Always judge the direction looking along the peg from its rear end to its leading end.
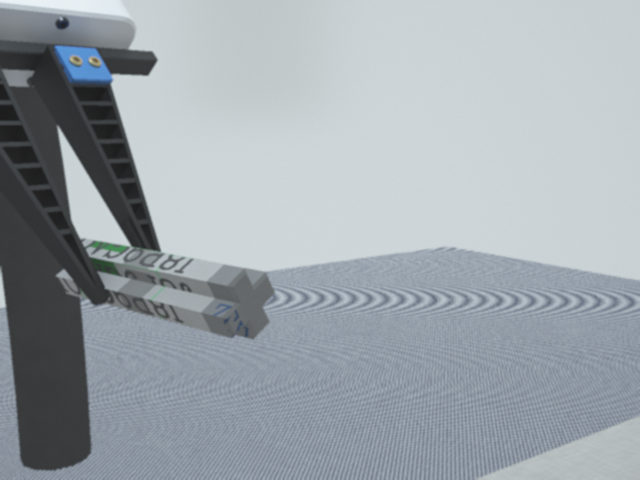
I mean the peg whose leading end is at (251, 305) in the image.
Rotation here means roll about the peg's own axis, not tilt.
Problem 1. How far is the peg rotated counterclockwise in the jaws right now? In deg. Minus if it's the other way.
-30
